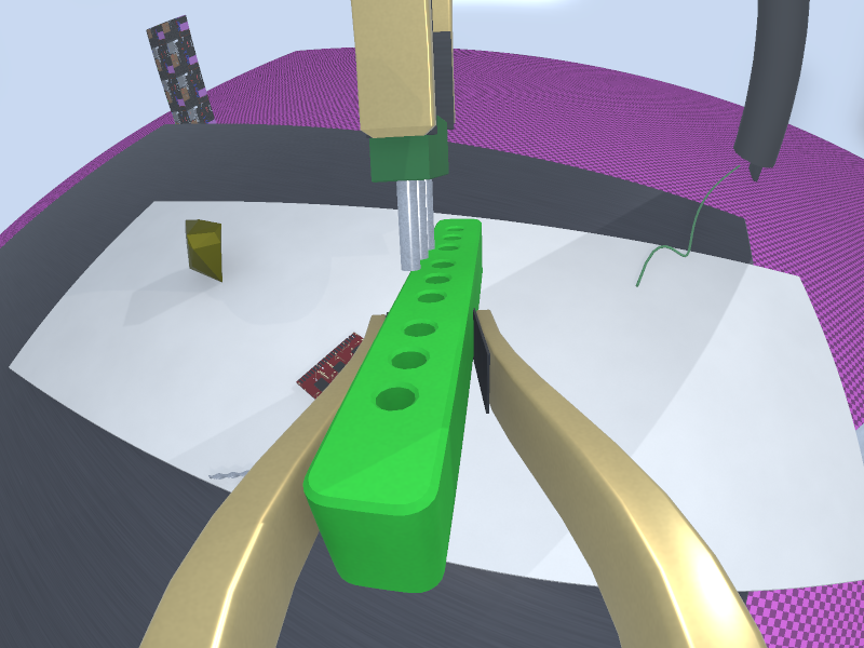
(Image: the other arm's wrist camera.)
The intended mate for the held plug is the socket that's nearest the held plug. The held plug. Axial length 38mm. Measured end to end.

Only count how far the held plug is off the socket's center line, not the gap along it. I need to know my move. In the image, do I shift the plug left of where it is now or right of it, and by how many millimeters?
Right of it, 4.4 mm
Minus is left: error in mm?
-4.4 mm
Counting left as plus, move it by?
-4.4 mm
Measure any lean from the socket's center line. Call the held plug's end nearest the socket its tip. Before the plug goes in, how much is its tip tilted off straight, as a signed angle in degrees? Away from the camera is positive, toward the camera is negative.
-6°
